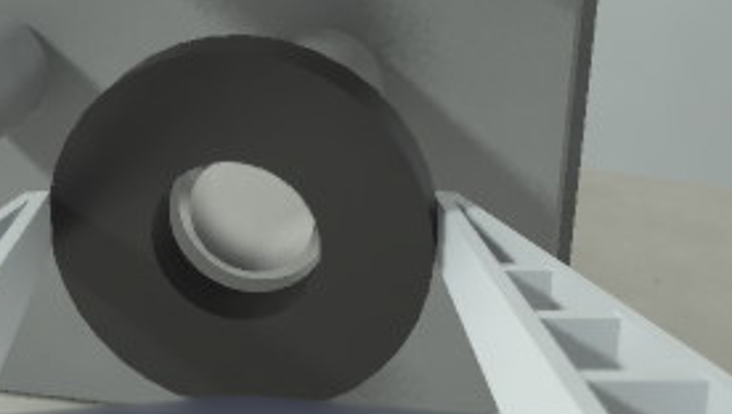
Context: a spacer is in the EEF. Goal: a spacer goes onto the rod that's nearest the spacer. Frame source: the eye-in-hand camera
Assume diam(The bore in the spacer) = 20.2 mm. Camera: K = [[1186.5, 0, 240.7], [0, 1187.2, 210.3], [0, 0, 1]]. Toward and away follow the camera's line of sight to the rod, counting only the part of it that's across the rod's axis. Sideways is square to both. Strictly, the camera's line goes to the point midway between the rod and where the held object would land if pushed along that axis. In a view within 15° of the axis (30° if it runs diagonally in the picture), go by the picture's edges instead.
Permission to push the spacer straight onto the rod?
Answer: Yes. It's lined up and straight, so guide it straight on.
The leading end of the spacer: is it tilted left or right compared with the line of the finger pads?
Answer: right
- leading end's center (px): (248, 218)
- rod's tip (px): (251, 214)
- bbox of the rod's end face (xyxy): [189, 154, 313, 271]
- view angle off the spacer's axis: 27°
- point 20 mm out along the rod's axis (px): (210, 286)
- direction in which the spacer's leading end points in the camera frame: [0.23, -0.39, 0.89]
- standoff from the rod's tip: 1 mm
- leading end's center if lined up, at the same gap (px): (248, 218)
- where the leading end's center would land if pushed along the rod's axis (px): (251, 213)
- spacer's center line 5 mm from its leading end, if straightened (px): (239, 234)
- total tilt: 0°
